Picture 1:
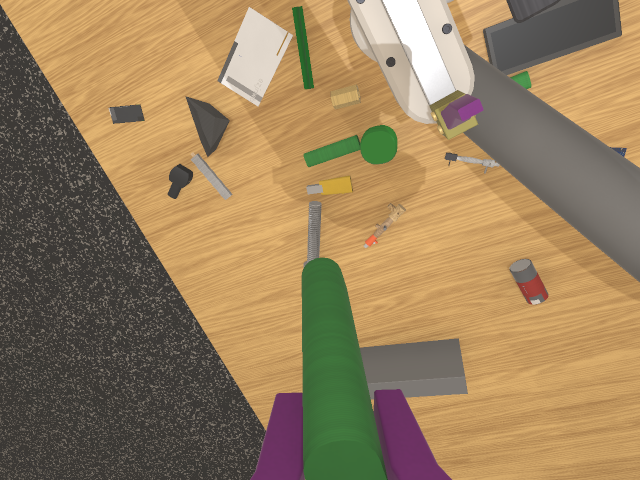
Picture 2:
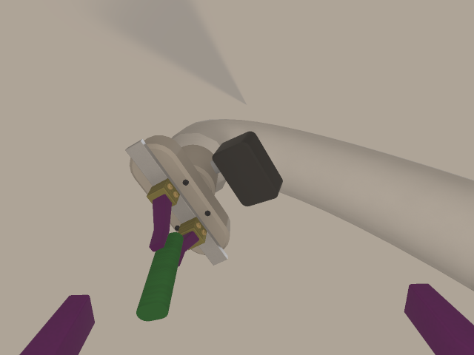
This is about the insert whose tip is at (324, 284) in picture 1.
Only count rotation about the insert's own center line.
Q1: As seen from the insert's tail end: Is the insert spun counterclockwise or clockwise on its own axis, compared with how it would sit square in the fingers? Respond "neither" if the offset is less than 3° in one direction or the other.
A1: counterclockwise
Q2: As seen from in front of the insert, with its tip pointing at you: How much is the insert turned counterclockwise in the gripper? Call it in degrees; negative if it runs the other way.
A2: -16
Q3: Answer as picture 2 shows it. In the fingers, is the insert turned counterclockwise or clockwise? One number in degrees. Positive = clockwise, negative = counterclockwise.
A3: 16
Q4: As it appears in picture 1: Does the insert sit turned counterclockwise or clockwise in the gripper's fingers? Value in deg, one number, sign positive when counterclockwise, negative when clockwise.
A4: 16
